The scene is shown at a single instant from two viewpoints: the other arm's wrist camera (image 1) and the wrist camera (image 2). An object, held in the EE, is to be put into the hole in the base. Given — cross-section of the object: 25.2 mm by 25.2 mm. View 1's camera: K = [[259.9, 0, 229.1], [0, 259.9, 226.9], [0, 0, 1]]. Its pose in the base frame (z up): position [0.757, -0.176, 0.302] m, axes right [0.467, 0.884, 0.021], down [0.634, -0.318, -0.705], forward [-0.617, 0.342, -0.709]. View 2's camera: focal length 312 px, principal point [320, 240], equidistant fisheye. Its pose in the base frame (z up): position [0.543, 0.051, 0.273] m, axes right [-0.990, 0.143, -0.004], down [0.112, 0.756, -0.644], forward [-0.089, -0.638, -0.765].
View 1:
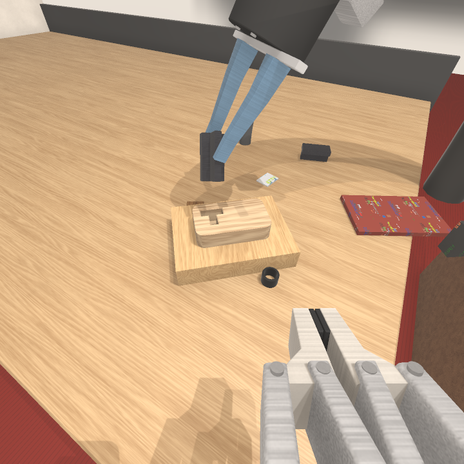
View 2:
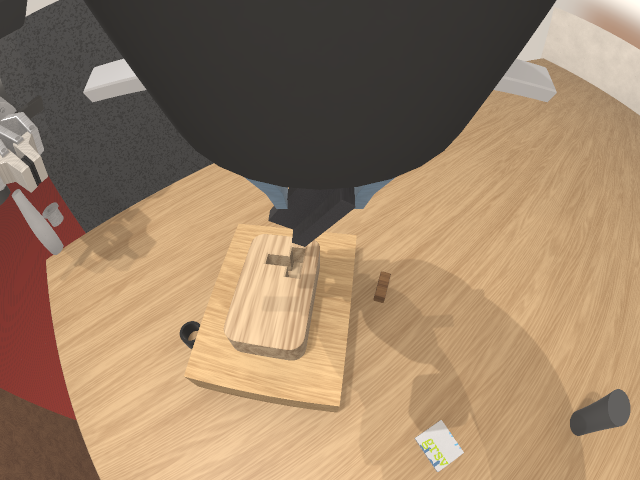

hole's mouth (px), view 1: [212, 216]
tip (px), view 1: [214, 181]
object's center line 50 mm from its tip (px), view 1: [214, 132]
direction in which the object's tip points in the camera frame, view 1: [-0.01, 0.98, 0.20]
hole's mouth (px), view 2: [284, 260]
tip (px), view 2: [287, 222]
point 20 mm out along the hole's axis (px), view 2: [281, 242]
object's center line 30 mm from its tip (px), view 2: [313, 197]
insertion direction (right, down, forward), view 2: [0.00, 0.64, 0.76]
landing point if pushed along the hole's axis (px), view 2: [292, 265]
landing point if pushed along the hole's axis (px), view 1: [215, 211]

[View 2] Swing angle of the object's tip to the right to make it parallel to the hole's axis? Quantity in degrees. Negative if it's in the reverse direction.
29

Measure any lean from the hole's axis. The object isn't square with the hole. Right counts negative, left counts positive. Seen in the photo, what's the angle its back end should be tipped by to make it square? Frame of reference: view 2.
29°

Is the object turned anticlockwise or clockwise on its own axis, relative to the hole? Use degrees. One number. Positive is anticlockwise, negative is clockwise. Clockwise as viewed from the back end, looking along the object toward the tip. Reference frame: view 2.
8

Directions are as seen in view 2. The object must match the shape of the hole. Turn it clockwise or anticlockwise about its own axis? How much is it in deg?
clockwise, 8°

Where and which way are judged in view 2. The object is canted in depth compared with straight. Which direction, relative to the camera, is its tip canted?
Away from the camera

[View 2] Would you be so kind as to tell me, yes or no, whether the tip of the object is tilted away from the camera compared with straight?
Yes

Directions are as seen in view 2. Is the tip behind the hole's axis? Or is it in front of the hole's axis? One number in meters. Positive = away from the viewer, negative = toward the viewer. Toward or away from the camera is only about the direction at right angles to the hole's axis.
-0.0061

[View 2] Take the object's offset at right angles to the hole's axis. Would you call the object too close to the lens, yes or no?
Yes

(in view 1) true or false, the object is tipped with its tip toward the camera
true
